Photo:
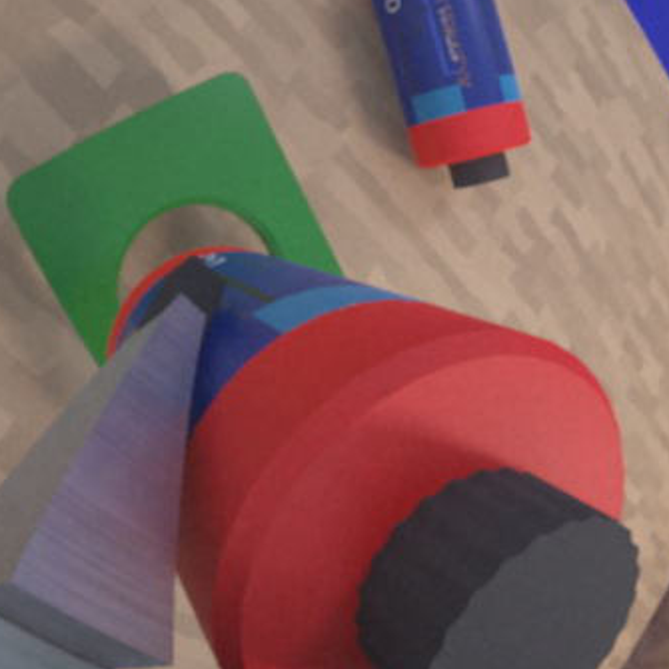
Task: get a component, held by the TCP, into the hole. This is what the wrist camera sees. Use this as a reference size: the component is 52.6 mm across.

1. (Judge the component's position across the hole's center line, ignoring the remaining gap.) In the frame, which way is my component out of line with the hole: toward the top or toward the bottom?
bottom
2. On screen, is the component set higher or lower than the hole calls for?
lower
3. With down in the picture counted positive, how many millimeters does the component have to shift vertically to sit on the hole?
-17 mm
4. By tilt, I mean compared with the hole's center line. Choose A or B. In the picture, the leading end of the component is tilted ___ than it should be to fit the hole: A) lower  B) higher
B
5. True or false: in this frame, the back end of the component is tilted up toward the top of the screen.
False
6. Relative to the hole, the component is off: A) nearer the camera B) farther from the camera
A
